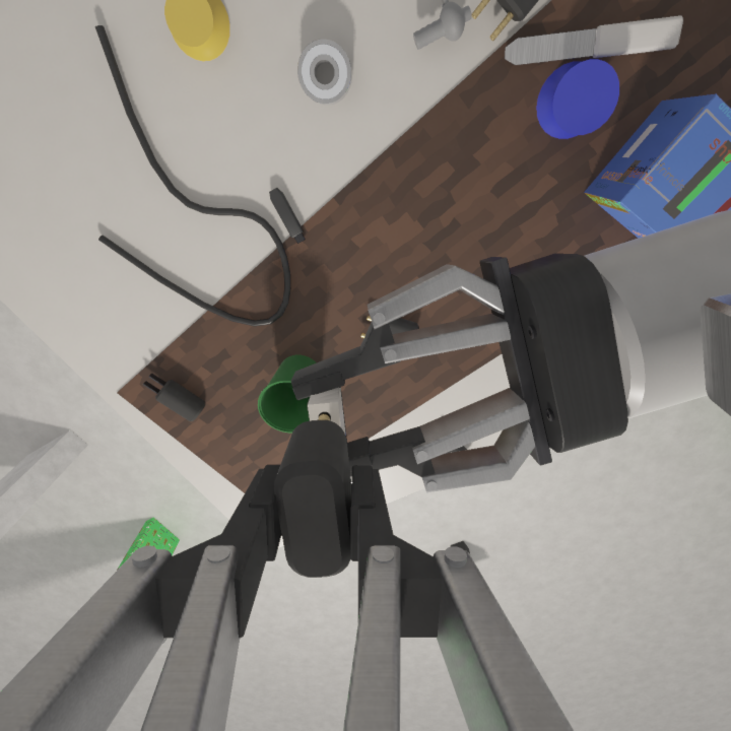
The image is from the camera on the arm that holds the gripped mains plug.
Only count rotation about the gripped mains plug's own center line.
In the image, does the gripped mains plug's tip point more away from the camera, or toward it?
Away

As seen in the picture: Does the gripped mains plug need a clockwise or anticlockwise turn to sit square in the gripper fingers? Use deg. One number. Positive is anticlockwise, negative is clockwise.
-6.4
